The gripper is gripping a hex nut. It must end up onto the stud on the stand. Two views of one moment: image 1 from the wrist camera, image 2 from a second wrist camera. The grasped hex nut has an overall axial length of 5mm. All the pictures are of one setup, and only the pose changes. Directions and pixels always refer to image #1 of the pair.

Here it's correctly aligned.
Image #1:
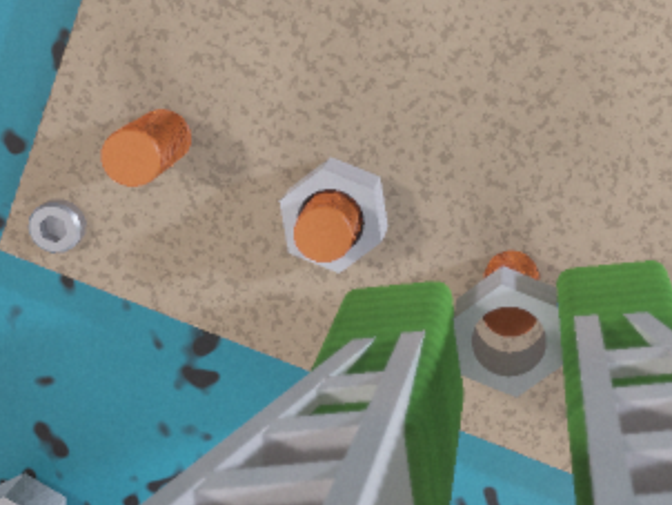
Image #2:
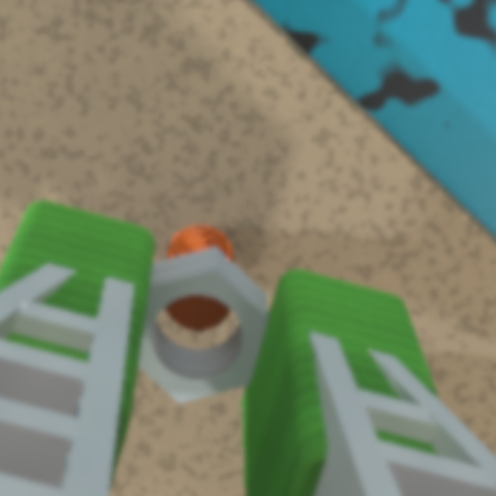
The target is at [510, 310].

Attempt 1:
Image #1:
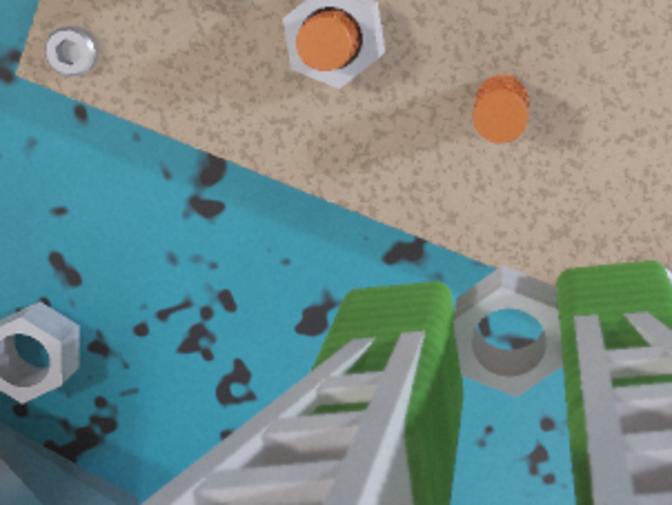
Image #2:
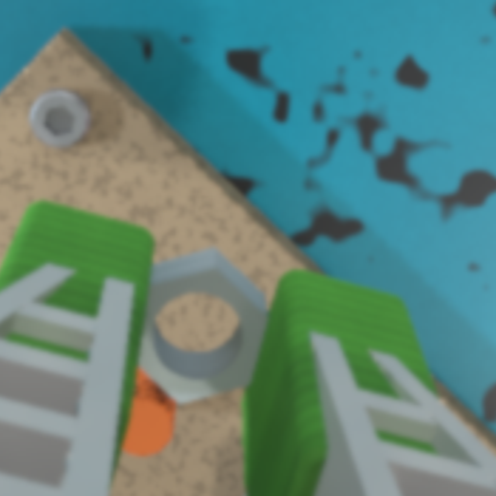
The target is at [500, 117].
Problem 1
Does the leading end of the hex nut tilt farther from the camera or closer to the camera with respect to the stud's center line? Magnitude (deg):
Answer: 2.9° closer

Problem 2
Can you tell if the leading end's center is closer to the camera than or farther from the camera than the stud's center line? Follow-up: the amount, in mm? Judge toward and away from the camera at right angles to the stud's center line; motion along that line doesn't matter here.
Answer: 17.1 mm farther
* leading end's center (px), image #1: [510, 317]
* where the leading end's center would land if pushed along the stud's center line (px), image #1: [511, 274]
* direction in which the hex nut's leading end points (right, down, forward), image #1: [0.02, -0.23, 0.97]
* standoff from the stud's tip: 11.4 mm

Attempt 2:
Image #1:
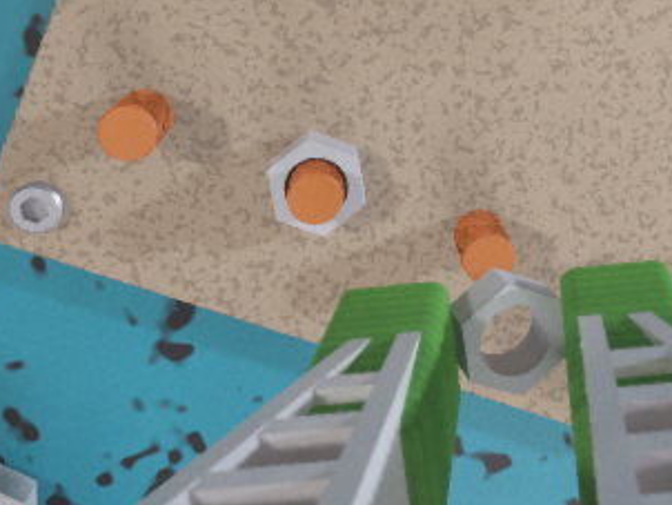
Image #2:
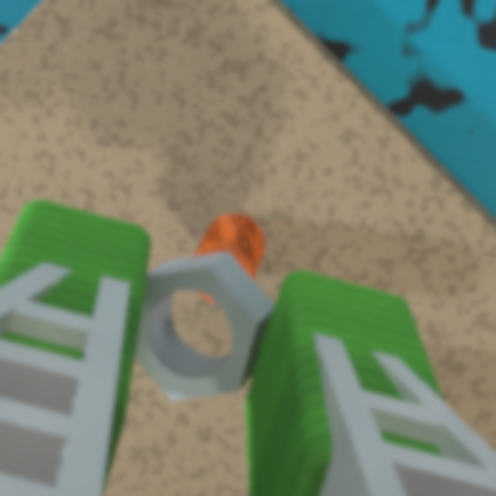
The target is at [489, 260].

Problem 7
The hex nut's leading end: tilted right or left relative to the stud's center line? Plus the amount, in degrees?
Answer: 9.9° left

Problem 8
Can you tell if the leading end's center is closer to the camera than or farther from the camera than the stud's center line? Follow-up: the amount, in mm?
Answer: 1.2 mm farther
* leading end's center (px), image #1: [498, 320]
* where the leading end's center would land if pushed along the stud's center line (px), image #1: [482, 273]
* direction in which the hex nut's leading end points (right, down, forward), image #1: [-0.32, -0.15, 0.93]
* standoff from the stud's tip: 12.7 mm

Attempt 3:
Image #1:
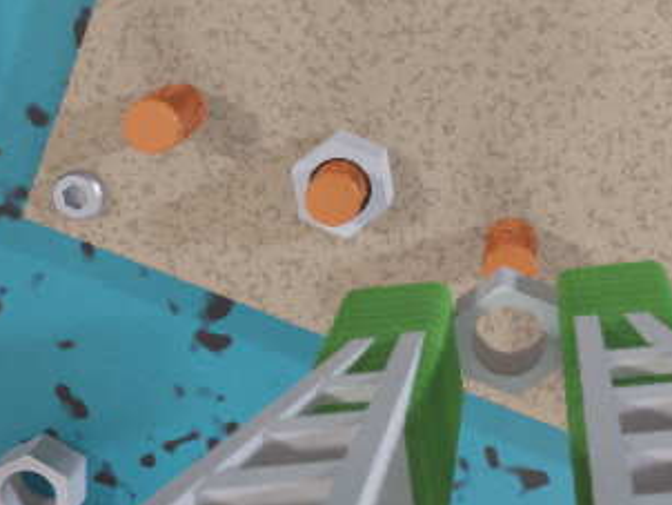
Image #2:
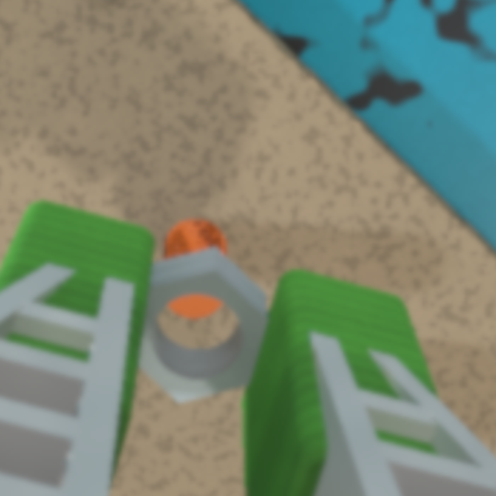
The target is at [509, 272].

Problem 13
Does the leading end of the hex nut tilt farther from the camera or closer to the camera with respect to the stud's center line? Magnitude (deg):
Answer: 0.3° farther

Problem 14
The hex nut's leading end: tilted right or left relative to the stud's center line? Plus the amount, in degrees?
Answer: 0.0°

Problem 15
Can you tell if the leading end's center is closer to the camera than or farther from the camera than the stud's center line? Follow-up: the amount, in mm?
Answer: 1.7 mm farther
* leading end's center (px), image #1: [510, 319]
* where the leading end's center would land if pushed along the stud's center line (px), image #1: [511, 287]
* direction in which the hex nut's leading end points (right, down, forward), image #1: [0.01, -0.18, 0.98]
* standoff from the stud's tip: 8.0 mm

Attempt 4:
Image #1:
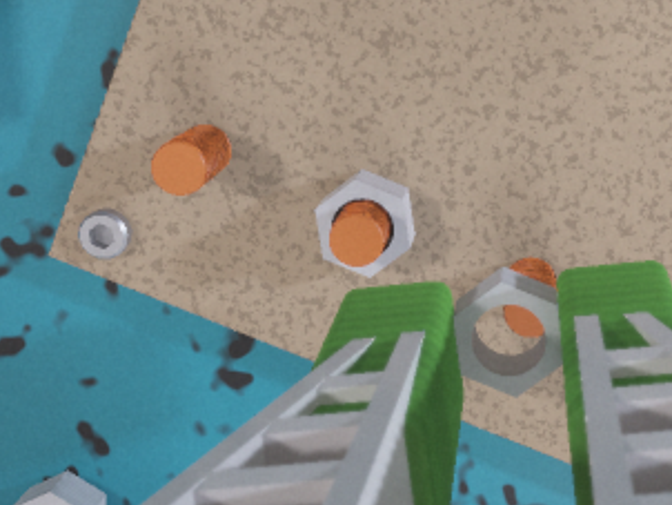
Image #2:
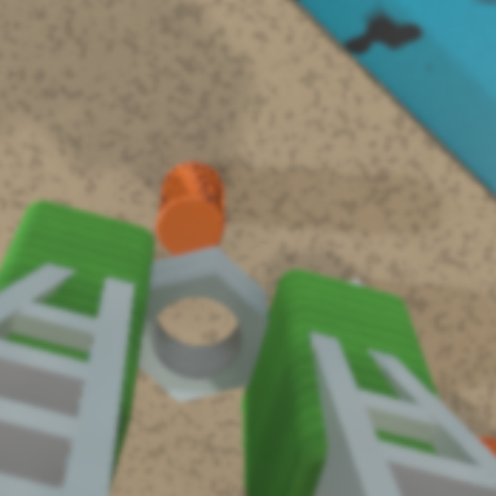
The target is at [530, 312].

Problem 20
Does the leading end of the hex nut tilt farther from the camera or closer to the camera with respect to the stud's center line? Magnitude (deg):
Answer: 2.0° farther

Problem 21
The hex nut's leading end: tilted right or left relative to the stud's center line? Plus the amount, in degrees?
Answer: 0.4° right

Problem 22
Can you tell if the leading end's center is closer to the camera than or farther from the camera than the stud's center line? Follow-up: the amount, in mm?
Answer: 2.5 mm closer
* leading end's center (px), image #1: [510, 320]
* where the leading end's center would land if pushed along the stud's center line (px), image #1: [511, 289]
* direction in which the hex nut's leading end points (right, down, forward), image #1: [0.02, -0.12, 0.99]
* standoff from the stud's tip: 8.6 mm
